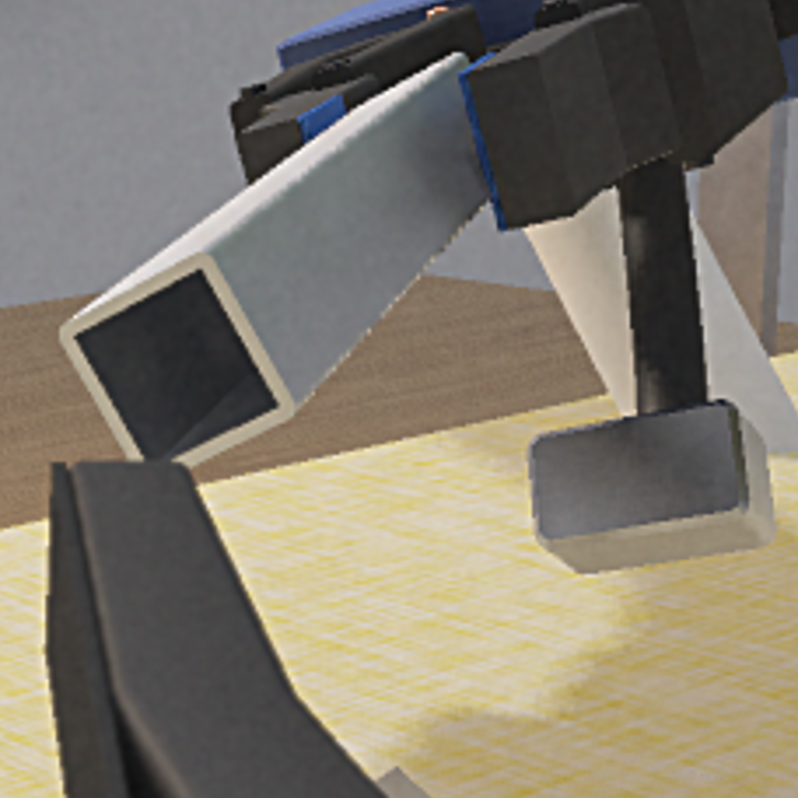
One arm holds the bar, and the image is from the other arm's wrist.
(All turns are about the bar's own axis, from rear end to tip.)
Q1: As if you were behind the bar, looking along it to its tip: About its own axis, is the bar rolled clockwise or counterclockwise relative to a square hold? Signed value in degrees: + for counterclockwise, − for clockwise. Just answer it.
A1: -14
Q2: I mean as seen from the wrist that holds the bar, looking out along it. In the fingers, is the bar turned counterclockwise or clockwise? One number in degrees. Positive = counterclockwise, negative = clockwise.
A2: -14
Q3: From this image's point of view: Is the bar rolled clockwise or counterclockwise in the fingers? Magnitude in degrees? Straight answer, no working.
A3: 14° counterclockwise
